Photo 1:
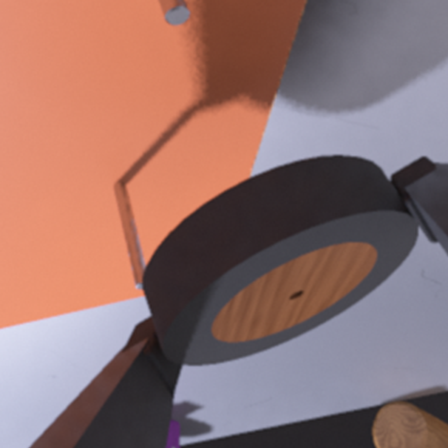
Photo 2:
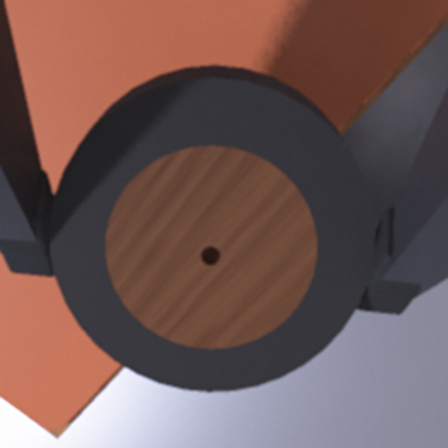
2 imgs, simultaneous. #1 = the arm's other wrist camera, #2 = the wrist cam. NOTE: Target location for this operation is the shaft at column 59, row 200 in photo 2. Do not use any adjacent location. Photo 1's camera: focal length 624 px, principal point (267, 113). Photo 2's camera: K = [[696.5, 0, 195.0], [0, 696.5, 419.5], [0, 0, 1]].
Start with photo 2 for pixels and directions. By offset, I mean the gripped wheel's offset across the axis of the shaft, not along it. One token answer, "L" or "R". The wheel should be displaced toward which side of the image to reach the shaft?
L
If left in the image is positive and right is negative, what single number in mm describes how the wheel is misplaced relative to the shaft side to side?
-28 mm
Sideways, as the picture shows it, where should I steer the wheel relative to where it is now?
Further left
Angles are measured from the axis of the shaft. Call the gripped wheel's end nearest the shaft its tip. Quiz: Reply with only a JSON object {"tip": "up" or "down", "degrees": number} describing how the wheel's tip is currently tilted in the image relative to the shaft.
{"tip": "up", "degrees": 2}
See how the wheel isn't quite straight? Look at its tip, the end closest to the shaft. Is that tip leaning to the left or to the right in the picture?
Left
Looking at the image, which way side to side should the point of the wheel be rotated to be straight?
Right
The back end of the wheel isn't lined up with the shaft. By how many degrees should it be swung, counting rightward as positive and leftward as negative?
-5°
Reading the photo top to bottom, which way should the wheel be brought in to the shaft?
Toward the top
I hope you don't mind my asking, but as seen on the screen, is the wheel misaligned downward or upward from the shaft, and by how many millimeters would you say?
Downward, 3 mm
